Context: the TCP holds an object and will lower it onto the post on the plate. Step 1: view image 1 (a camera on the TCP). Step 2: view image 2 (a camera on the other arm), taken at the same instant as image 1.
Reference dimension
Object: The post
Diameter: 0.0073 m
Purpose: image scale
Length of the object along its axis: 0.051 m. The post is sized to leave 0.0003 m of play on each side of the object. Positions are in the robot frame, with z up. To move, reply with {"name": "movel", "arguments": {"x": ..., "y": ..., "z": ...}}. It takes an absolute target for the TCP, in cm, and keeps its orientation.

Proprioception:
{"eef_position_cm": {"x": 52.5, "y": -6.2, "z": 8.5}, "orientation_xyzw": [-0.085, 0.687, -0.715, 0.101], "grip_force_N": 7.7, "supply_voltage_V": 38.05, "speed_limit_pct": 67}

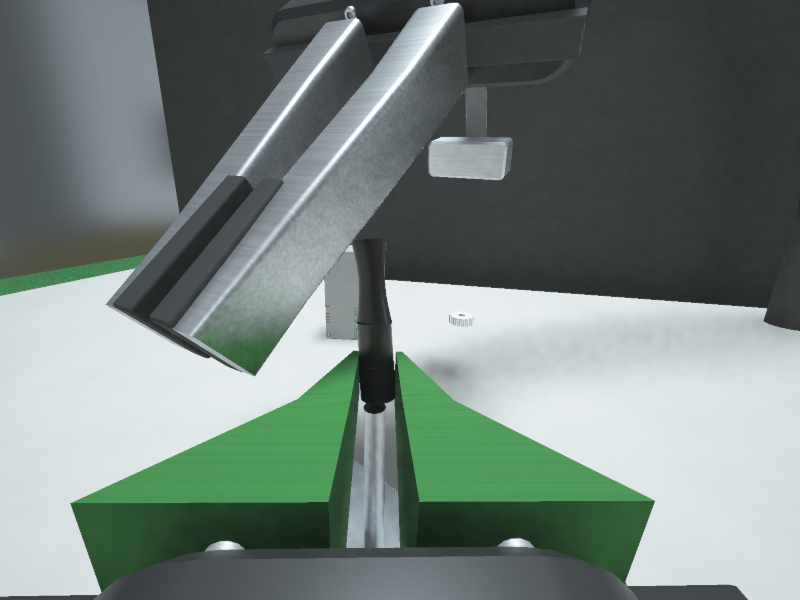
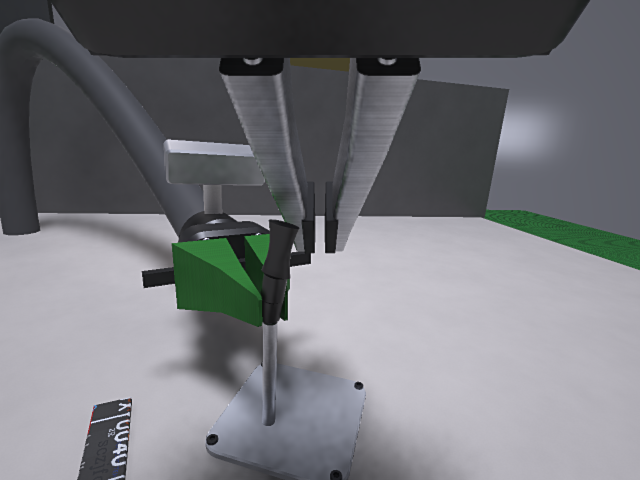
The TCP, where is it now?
{"x": 52.5, "y": -6.2, "z": 8.5}

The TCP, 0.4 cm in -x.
{"name": "movel", "arguments": {"x": 52.1, "y": -6.2, "z": 8.5}}
